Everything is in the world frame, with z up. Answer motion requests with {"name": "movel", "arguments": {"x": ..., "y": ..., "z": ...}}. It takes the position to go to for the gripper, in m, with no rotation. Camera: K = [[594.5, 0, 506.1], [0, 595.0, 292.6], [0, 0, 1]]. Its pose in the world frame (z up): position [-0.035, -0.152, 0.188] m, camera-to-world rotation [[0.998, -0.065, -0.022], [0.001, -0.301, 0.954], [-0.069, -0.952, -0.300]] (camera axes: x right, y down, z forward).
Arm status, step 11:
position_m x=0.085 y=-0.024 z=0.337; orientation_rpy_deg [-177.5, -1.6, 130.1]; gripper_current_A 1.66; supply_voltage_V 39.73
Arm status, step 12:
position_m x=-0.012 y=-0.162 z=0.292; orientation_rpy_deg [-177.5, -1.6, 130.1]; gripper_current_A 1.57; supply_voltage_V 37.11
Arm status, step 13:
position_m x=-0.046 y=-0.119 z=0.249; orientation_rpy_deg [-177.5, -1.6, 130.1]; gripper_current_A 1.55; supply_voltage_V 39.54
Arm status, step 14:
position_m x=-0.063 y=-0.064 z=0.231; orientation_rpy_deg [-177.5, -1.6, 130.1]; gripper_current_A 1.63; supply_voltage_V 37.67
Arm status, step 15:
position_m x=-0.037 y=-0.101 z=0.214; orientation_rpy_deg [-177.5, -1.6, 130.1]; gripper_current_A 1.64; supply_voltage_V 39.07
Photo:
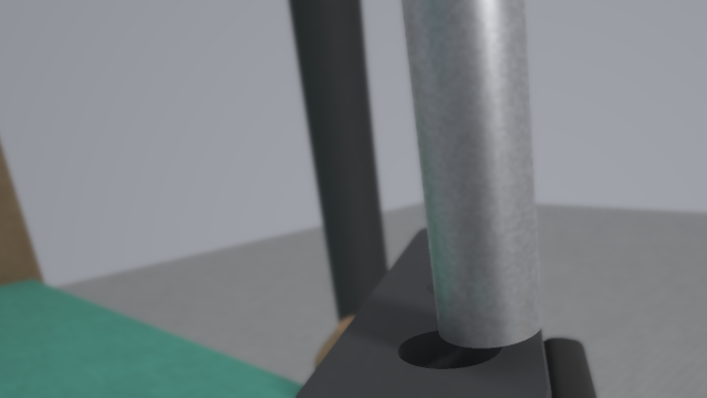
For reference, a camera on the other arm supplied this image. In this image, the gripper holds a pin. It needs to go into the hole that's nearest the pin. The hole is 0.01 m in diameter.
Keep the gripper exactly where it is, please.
{"name": "movel", "arguments": {"x": -0.037, "y": -0.101, "z": 0.214}}
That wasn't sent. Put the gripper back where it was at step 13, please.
{"name": "movel", "arguments": {"x": -0.046, "y": -0.119, "z": 0.249}}
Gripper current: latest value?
1.64 A
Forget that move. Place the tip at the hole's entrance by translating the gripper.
{"name": "movel", "arguments": {"x": -0.041, "y": -0.100, "z": 0.212}}
